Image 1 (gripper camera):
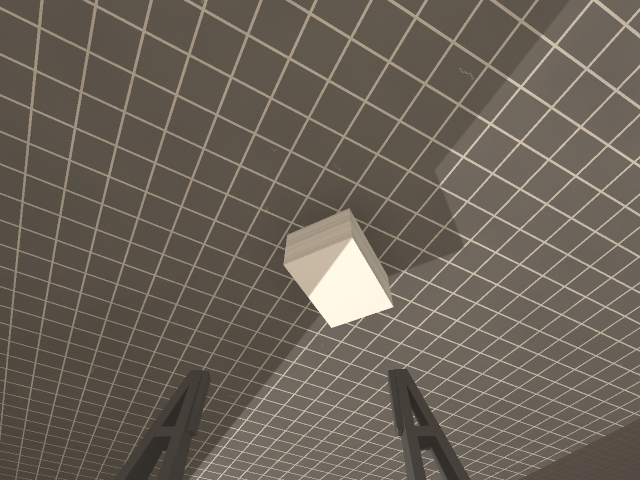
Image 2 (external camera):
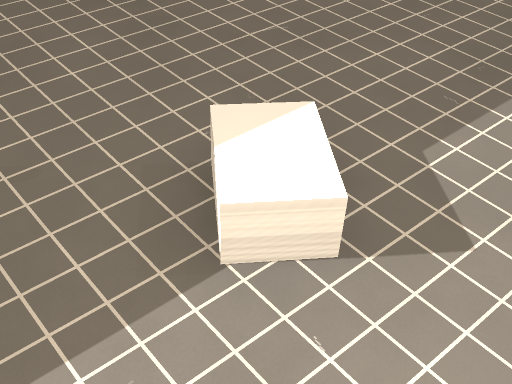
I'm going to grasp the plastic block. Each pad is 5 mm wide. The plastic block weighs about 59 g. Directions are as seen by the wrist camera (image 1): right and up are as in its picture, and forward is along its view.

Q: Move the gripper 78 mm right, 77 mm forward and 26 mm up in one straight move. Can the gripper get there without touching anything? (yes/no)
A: yes

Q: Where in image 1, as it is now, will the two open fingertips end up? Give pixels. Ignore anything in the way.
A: [396, 276] and [509, 275]

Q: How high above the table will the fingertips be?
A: 33 mm

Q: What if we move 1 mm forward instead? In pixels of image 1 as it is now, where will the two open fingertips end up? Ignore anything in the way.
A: [211, 372] and [387, 372]

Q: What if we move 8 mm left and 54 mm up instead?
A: [187, 216] and [363, 214]

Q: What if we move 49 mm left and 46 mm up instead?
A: [67, 239] and [243, 237]

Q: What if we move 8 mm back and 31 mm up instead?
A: [203, 284] and [392, 283]
